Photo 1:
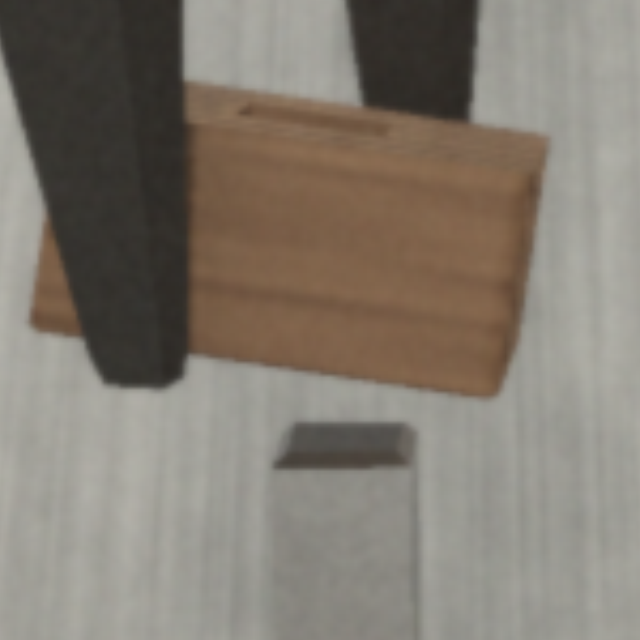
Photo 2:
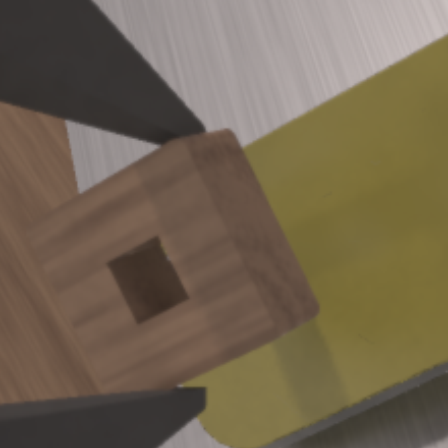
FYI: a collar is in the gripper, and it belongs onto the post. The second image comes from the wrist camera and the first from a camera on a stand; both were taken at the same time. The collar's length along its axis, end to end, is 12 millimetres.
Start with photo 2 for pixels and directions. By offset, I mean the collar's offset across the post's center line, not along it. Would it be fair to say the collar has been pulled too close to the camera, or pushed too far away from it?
pulled
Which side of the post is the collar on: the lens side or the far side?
the lens side
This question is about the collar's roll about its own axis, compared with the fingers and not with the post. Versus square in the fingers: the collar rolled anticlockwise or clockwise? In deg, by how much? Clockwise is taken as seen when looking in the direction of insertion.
Anticlockwise, 23°
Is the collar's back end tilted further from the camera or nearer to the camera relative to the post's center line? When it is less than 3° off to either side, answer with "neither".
Further
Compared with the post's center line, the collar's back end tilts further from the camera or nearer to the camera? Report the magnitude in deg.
Further, 6°
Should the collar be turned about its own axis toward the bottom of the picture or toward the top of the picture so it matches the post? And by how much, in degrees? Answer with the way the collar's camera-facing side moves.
Up, 1°
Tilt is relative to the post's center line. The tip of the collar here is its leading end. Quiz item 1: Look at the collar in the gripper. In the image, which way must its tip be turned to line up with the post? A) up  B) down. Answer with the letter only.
B
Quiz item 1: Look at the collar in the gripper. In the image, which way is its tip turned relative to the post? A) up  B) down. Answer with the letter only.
A
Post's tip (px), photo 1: (345, 436)
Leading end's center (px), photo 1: (283, 337)
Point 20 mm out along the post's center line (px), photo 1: (339, 89)
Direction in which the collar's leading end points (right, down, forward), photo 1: [-0.15, 0.99, 0.01]
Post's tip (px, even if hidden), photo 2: (197, 271)
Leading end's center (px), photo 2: (199, 260)
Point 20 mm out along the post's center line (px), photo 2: (125, 275)
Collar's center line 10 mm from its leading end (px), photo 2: (158, 276)
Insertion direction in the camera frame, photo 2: [0.28, -0.07, 0.96]
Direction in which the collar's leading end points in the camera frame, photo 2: [0.36, -0.24, 0.90]
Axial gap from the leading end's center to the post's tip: 0.006 m
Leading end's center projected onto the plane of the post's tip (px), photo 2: (218, 259)
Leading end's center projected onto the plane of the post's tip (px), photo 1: (285, 437)
